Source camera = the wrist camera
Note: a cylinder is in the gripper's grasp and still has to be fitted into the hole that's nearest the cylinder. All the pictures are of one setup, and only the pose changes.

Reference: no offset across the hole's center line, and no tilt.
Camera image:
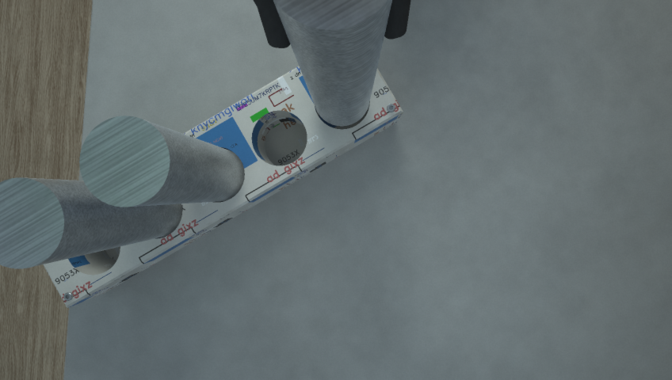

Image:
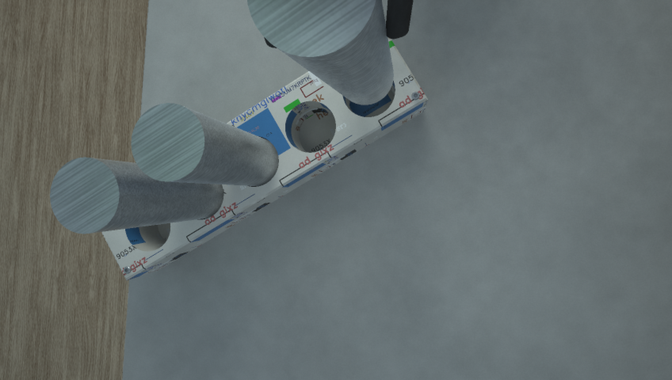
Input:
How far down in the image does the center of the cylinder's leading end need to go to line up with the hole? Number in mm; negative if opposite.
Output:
2.4
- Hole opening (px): (368, 90)

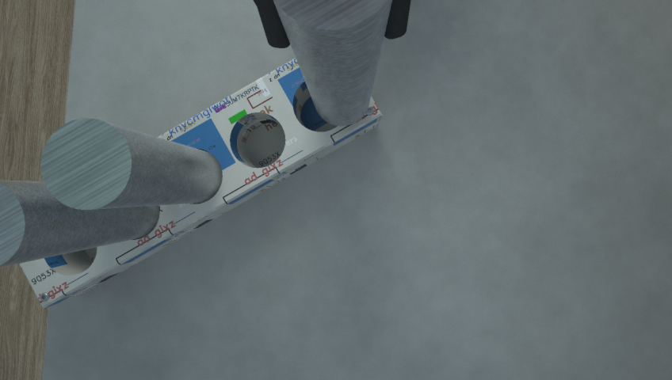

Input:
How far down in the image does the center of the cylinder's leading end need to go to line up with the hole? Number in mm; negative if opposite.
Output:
1.6
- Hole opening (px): (320, 104)
